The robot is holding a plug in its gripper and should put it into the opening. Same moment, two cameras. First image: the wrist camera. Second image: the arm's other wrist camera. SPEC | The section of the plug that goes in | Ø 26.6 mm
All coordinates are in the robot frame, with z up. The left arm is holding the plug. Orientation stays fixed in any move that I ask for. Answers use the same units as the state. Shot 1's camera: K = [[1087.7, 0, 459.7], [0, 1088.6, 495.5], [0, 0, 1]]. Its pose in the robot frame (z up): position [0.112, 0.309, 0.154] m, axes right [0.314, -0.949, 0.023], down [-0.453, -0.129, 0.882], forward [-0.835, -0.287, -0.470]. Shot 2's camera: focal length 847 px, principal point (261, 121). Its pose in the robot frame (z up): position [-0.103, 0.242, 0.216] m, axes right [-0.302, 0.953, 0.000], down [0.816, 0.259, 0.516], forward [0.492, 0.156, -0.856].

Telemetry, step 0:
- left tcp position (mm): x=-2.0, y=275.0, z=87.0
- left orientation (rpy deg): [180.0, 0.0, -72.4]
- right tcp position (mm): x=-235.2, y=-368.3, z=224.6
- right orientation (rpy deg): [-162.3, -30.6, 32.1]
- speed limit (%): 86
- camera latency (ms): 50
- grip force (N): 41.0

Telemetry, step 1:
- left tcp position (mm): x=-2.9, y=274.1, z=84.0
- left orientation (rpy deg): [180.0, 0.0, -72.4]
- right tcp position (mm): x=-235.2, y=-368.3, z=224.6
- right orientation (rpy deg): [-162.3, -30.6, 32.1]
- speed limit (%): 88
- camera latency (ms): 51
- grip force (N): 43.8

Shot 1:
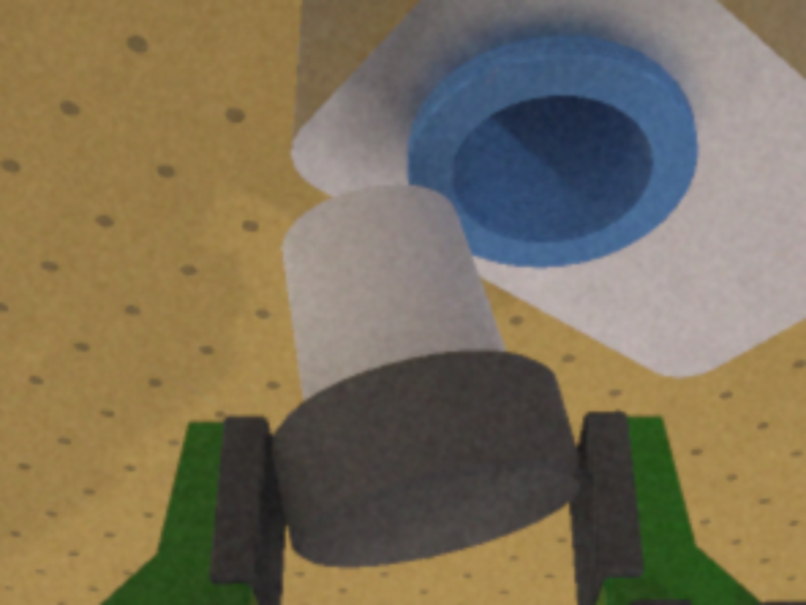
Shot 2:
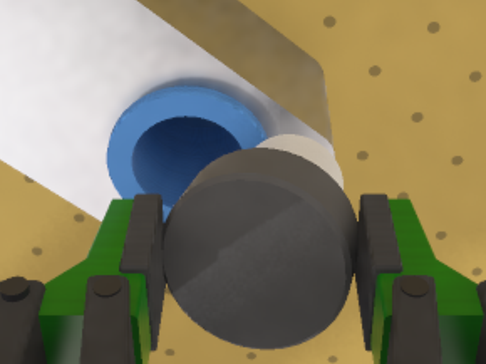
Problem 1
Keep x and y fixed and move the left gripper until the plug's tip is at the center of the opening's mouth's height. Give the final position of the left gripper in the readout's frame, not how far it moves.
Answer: x=-2.9, y=274.1, z=74.6
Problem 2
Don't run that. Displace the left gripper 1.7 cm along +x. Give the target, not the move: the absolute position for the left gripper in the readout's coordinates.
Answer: x=14.1, y=274.1, z=84.0
